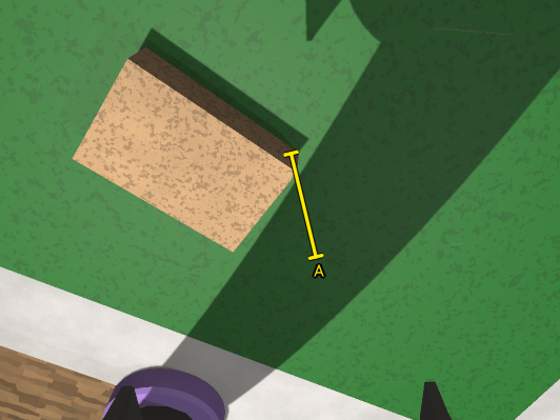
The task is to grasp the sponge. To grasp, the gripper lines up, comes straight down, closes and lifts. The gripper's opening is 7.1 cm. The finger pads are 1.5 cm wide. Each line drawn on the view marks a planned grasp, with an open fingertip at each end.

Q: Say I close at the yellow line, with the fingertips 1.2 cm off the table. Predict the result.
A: A finger hits the sponge on the way in.
